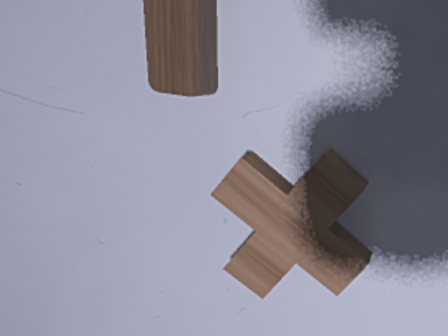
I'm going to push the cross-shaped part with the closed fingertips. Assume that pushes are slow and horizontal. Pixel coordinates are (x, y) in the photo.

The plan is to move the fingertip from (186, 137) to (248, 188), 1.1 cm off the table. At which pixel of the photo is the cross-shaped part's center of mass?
(296, 225)

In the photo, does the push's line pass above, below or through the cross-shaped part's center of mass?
Through it

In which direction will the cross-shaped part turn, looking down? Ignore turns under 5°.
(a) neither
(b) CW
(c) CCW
a
